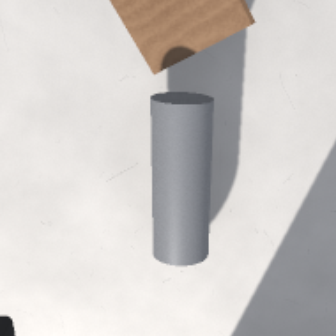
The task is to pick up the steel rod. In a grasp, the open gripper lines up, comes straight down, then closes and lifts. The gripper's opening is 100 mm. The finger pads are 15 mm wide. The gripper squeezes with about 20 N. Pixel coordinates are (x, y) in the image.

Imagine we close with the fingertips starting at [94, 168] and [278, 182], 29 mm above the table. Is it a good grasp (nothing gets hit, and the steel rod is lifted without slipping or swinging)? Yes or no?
No
